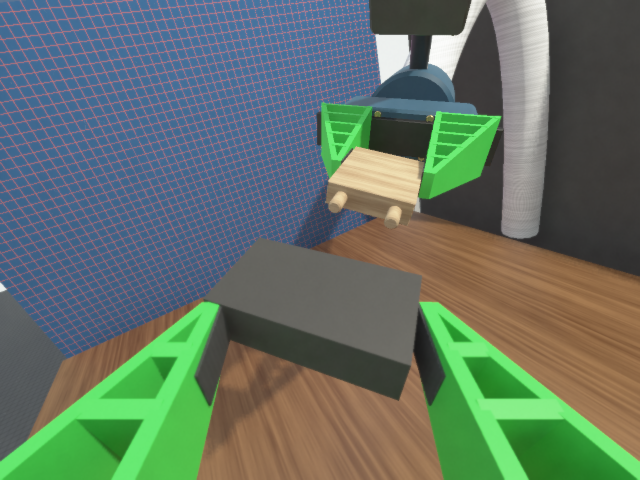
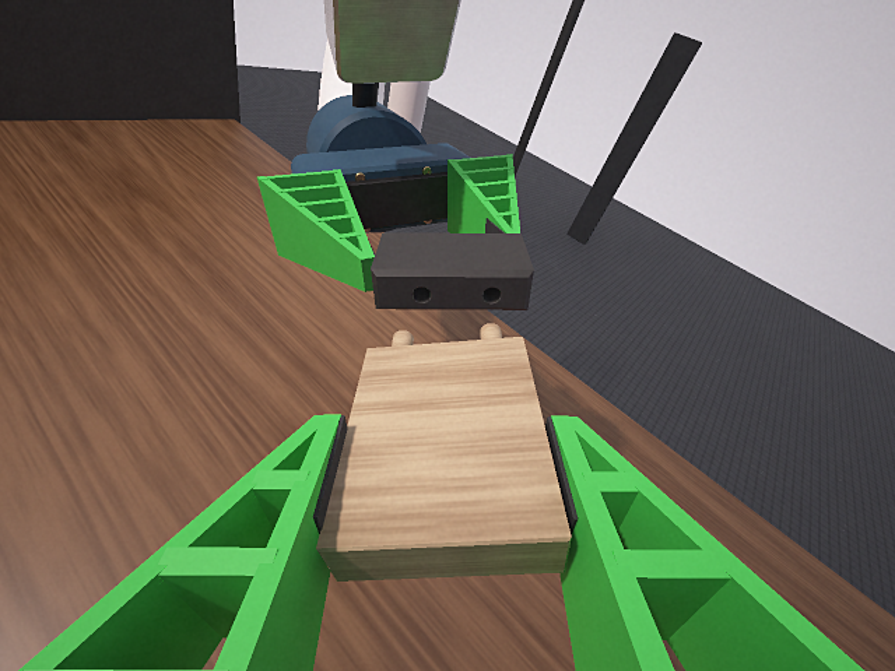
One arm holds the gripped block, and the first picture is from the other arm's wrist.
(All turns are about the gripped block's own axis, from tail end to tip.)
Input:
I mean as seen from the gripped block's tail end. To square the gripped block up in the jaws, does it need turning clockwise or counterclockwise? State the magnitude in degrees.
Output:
clockwise, 6°

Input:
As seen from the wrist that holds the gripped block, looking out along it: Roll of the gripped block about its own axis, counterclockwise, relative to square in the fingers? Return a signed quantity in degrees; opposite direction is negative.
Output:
+6

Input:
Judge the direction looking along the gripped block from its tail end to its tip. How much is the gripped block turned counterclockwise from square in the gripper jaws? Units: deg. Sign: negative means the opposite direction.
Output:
+6

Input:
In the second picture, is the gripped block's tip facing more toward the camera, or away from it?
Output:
away
